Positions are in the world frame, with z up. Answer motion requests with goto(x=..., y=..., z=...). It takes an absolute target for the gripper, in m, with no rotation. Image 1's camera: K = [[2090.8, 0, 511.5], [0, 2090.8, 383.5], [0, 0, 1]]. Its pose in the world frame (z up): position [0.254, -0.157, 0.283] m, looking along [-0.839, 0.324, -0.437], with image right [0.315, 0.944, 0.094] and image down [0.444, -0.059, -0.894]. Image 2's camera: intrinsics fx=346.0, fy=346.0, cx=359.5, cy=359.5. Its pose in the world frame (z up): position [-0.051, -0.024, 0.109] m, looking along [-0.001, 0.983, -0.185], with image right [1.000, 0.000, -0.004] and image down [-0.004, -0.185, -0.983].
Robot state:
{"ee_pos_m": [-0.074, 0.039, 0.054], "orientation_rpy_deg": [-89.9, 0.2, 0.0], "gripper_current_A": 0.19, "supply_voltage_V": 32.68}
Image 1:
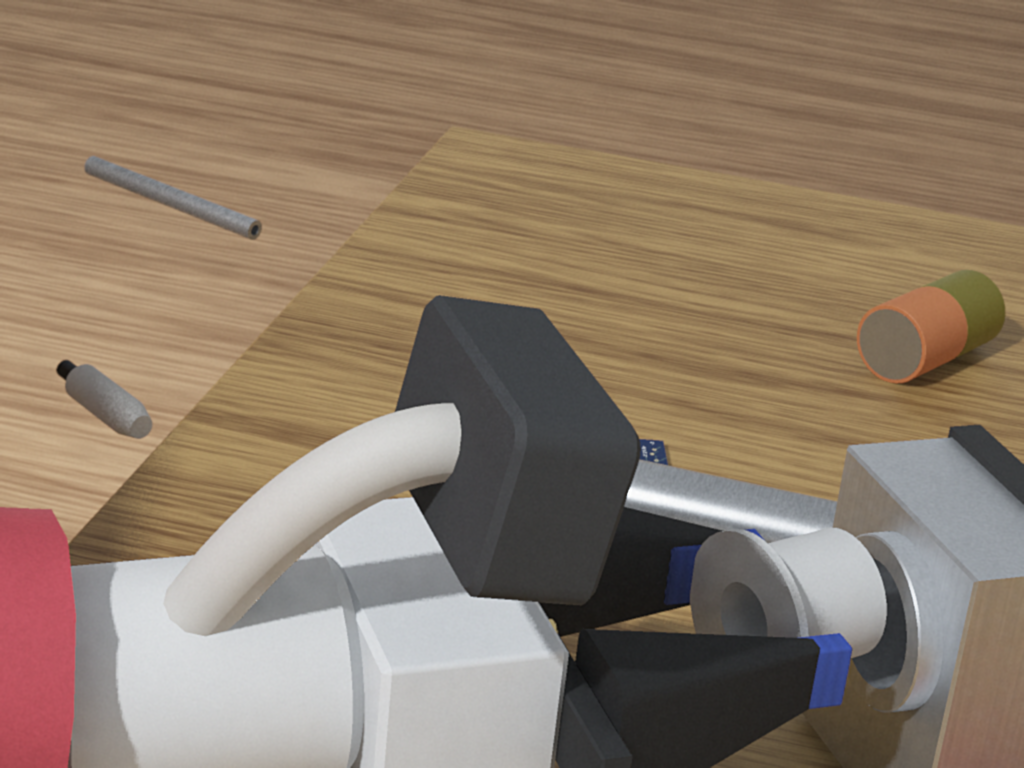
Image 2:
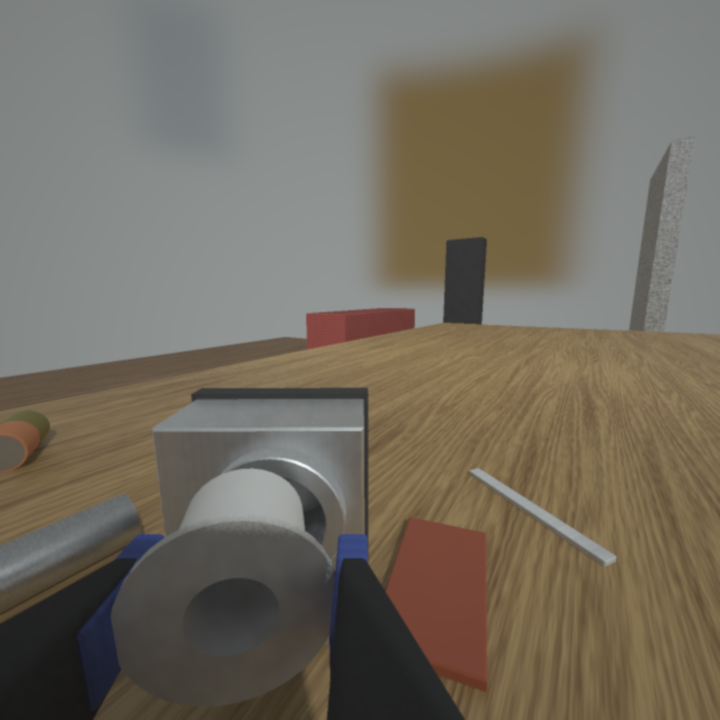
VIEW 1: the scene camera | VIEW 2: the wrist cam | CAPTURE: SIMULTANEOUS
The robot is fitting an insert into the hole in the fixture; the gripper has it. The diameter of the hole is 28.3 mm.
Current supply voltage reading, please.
32.68 V

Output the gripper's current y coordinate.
0.039 m
